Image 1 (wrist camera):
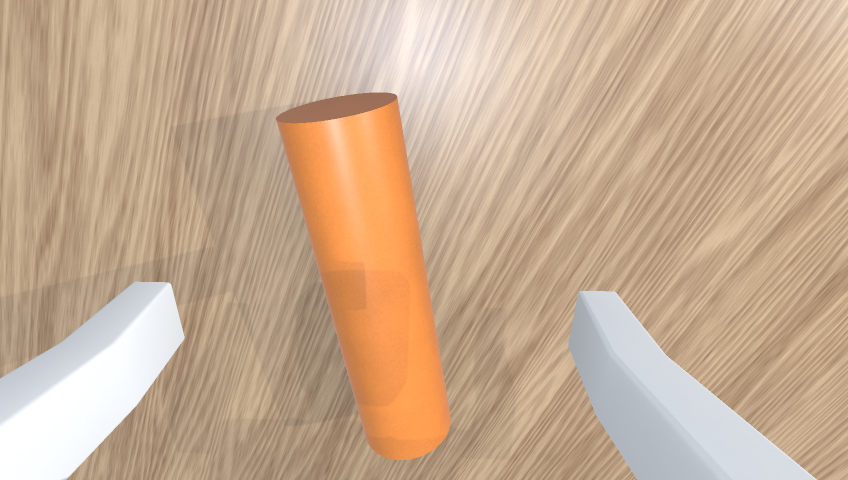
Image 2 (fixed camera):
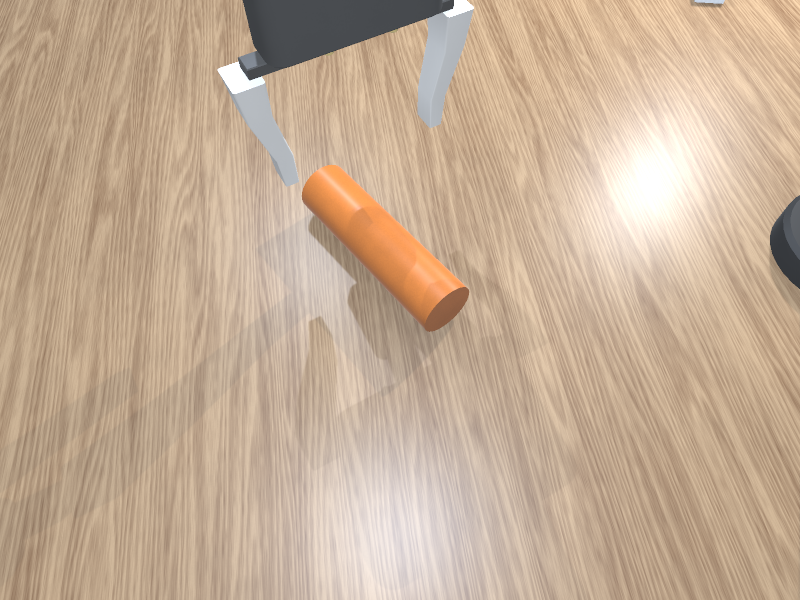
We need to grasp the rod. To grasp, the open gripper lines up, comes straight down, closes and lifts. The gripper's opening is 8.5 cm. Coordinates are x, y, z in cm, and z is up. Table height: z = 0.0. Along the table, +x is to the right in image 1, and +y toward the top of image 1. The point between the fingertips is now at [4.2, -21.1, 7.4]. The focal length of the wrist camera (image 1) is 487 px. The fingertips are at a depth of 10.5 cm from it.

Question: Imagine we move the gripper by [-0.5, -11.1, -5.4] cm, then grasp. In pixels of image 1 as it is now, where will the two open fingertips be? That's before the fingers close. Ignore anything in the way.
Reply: [286, 456] and [491, 460]

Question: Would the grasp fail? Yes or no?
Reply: Yes

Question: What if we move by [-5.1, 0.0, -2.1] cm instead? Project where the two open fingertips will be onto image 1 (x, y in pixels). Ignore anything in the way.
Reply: [14, 264] and [349, 270]

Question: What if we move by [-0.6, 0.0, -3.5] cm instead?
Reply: [214, 239] and [518, 245]
